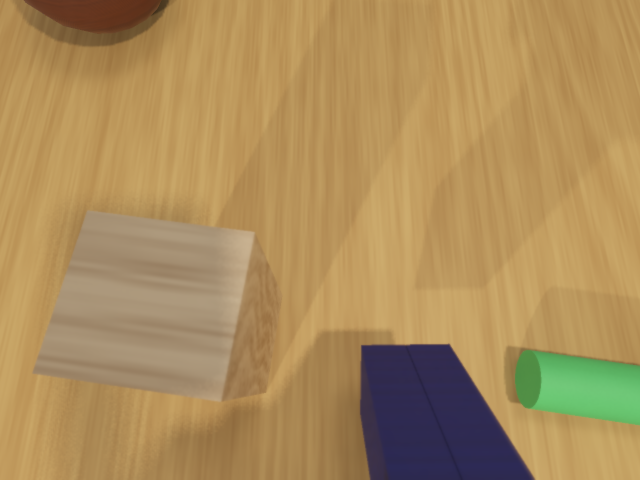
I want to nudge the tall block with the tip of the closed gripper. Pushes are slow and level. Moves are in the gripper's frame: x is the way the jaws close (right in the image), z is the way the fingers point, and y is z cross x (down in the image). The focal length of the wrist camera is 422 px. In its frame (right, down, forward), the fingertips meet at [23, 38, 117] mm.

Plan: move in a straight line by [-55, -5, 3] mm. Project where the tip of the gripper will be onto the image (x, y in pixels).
[206, 357]

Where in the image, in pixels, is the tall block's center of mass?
[196, 322]

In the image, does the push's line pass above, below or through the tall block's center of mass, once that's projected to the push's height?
Below it

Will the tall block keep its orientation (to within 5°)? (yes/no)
no
